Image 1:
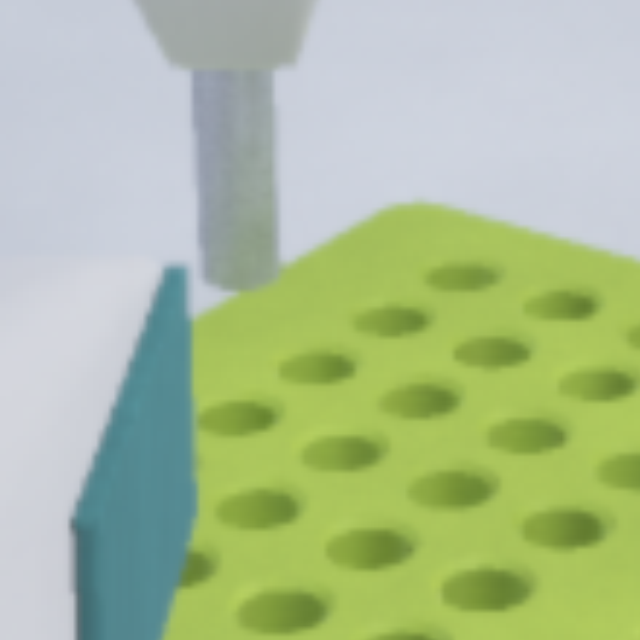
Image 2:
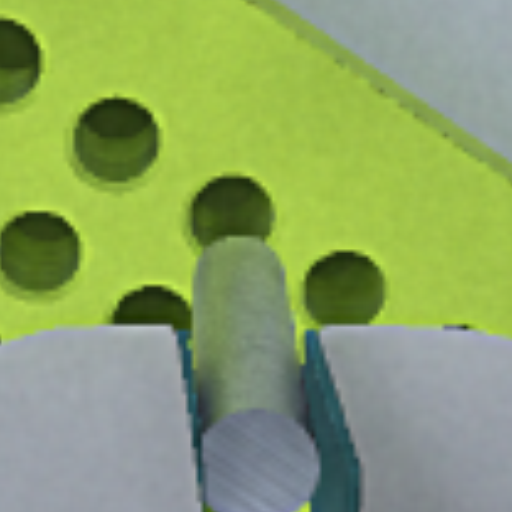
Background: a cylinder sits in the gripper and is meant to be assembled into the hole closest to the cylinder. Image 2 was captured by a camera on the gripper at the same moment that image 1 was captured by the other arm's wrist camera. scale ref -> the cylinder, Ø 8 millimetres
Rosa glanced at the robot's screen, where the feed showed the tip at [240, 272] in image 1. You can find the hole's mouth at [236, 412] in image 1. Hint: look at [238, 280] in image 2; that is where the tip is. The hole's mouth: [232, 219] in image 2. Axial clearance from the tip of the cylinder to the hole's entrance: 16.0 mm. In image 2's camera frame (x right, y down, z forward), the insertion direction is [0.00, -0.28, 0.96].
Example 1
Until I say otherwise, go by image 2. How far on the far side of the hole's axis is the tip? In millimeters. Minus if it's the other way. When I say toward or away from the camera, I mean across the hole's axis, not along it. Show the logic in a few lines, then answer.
Image 2: tip at [238, 280], hole at [232, 219]
Image 1: tip at [240, 272], hole at [236, 412]
Let g be the gap along the axis, d the offset away from image 2's camera, and s the offset to the right in image 2
s ≈ -0.6 mm
In image 2 it looks 5.3 mm out along the axis: 0.27 g + 0.96 d + 0.01 s = 5.3
In image 1 it looks 13.9 mm out along the axis: 0.88 g + 0.06 d + 0.47 s = 13.9
Solving: g = 16.0 mm, d = 1.0 mm
=> 1.0
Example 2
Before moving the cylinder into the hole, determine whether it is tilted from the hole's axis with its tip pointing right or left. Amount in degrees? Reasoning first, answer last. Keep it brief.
Tip at [238, 280]
30 mm back along its center line: [250, 410]
If it were straight, that would be at [266, 411]
The difference has a component of 15.0 px left
At about 14.51 px/mm, that's 15.0 / 14.51 = 1.0 mm
Its rear end leans asin(1.0 / 30) = 2° that way, so its tip points right
=> Right, 2°
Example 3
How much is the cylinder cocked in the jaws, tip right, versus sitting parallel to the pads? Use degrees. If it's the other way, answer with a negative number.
2
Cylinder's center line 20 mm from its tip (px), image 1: [232, 89]
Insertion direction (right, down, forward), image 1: [0.00, 0.92, 0.38]
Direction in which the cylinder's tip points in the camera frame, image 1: [0.00, 0.91, 0.41]
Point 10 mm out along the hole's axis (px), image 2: [239, 248]
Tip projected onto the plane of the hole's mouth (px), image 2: [228, 229]
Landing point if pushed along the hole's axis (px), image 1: [246, 414]
